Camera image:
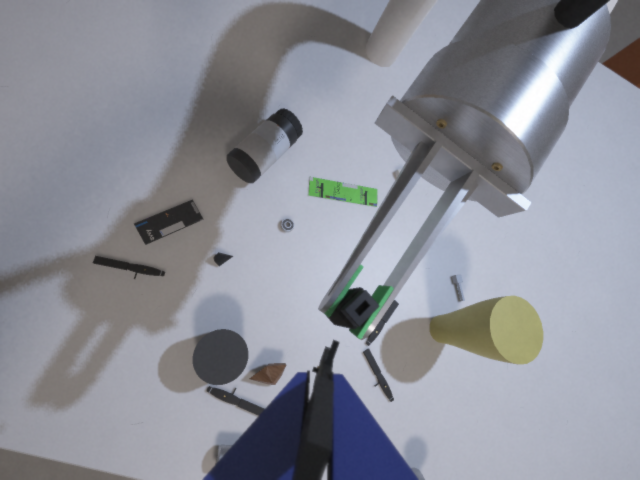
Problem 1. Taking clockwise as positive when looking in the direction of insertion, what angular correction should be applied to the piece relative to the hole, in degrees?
28.6°
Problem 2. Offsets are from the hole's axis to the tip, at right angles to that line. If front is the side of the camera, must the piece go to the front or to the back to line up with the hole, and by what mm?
To the back, 12.8 mm.
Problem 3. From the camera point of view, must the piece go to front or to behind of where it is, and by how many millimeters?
To behind, 12.8 mm
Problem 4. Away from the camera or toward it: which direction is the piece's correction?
Away from the camera.
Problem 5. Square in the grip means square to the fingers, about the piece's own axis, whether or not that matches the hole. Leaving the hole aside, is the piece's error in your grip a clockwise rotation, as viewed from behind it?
Yes
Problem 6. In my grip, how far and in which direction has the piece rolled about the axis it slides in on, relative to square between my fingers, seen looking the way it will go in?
17.3° clockwise
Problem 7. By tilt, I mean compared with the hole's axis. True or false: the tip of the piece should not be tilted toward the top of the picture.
True
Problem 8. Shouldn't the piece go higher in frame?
Yes
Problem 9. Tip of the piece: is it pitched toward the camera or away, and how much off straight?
Away, 13.3°
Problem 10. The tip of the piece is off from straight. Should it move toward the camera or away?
toward
